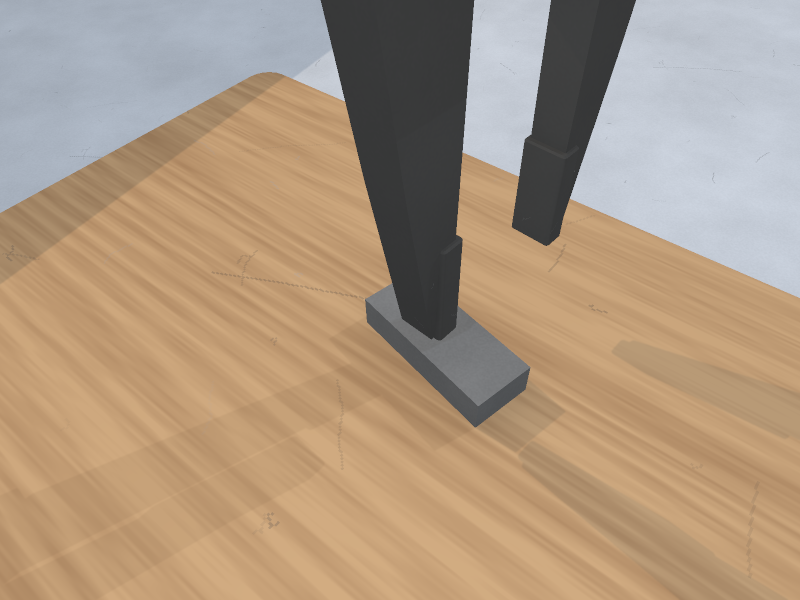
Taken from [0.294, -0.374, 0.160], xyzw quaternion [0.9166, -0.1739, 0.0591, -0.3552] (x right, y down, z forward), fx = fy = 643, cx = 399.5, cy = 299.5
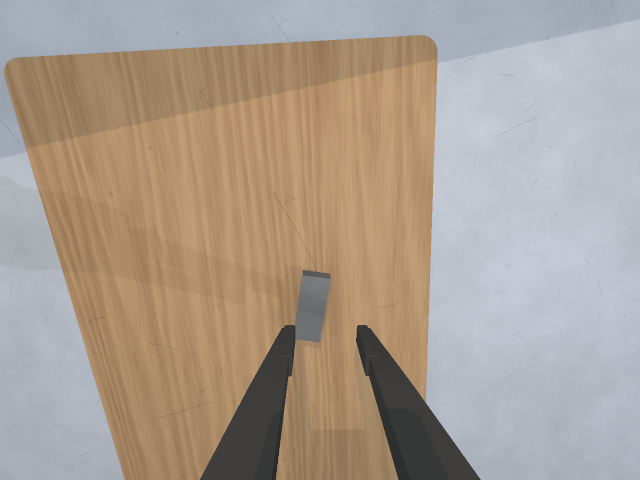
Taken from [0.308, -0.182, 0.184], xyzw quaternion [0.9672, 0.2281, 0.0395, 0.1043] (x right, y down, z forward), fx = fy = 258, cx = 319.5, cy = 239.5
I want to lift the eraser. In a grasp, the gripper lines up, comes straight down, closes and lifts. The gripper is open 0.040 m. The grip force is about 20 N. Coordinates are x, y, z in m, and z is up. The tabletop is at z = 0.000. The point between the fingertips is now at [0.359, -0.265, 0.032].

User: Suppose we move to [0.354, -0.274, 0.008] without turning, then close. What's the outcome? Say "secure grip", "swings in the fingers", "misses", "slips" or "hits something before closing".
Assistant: secure grip
